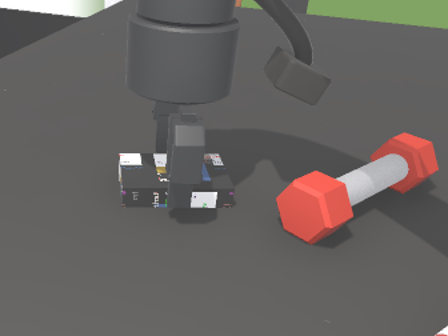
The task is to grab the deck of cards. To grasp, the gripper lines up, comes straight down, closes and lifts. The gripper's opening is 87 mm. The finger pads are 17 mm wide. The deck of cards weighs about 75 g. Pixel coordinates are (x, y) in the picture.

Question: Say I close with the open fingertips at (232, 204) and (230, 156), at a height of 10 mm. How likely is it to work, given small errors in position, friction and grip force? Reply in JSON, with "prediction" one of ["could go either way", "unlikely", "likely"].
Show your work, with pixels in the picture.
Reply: Way in: clear.
The fingers overlap it by 7 mm from their tips.
They meet a corner or a slope.
That's too steep for friction to hold.
Answer: {"prediction": "unlikely"}
